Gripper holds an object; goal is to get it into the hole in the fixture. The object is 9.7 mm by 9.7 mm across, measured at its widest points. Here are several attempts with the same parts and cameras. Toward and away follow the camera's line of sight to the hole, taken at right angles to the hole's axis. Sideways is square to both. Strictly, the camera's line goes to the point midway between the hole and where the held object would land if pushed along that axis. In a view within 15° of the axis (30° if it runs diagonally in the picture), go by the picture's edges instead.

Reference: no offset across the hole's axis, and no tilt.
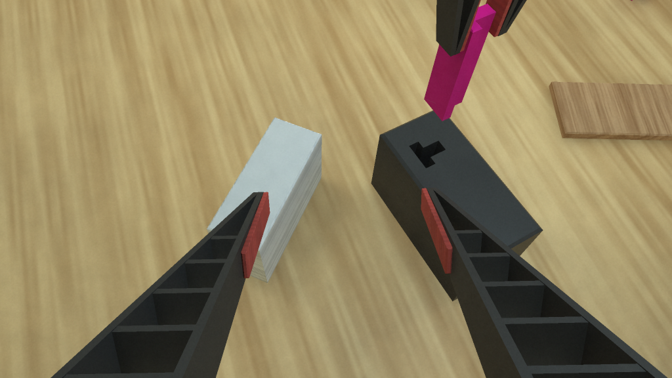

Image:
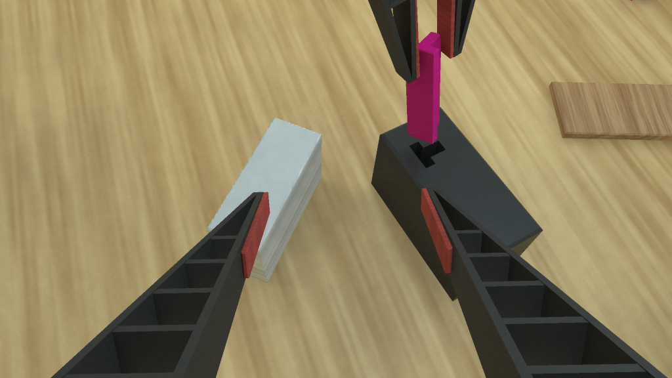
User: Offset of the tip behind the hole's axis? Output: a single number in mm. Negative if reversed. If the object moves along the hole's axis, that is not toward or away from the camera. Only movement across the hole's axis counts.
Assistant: 3
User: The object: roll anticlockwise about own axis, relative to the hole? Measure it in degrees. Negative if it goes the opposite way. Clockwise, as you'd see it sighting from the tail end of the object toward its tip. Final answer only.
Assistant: 23.4
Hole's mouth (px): (429, 151)

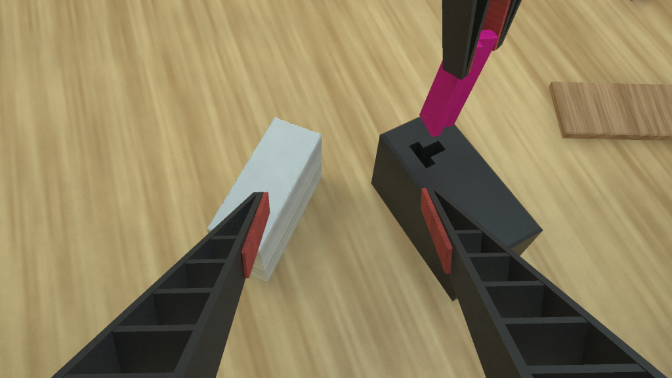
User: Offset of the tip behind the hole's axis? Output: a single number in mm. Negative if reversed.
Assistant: 0
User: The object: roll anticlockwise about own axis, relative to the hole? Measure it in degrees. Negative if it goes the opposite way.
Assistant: -11.4
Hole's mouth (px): (429, 151)

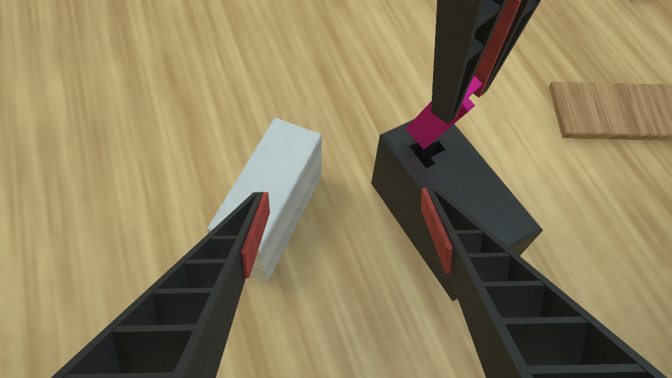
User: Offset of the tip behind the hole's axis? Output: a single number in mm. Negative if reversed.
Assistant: 4
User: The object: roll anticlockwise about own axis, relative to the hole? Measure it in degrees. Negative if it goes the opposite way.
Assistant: 14.5
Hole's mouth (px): (429, 151)

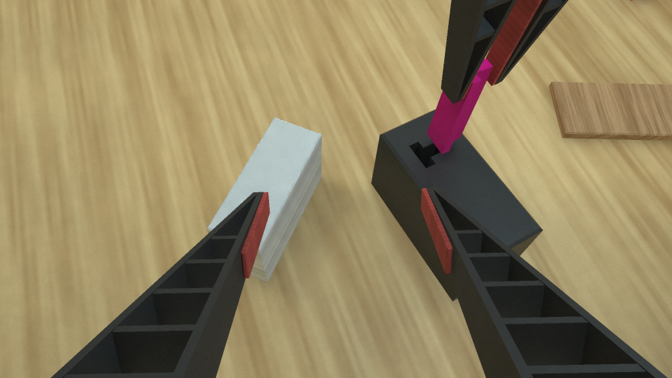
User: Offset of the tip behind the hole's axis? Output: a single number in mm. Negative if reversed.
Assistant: 5
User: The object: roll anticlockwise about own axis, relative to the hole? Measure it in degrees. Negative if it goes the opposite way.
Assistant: -2.8
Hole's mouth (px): (429, 151)

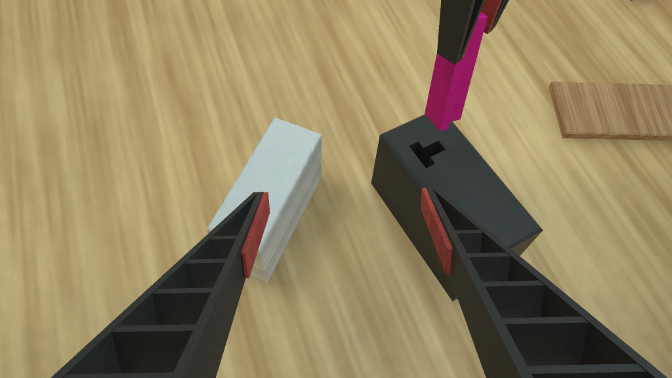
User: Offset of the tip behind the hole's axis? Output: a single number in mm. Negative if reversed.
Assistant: 2
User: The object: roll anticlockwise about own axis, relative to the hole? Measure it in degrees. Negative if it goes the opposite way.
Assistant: -7.5
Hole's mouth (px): (429, 151)

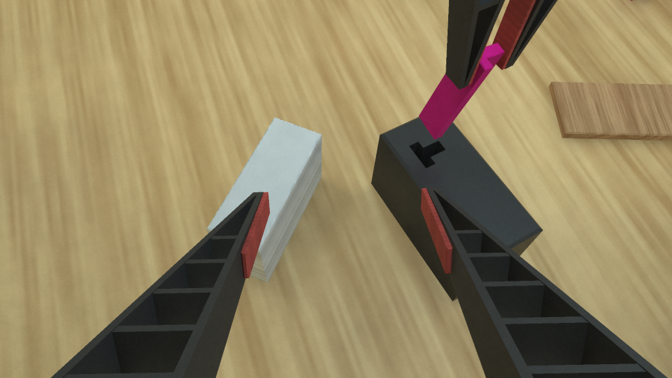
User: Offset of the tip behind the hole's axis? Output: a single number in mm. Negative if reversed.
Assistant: 1
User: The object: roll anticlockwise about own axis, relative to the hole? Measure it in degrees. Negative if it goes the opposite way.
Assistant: 0.0
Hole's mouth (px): (429, 151)

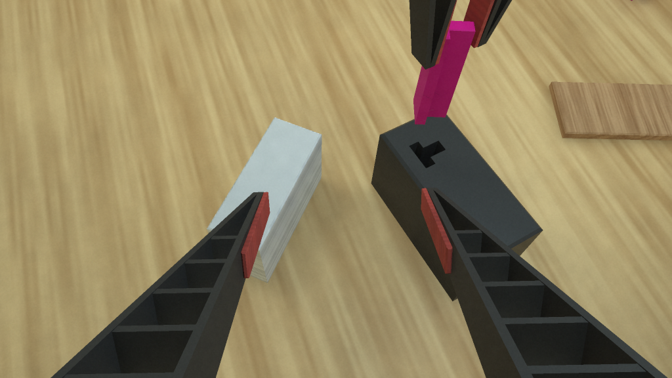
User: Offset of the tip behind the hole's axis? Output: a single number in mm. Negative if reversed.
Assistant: -2
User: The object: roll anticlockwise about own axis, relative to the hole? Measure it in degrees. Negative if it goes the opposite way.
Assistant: -31.1
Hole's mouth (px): (429, 151)
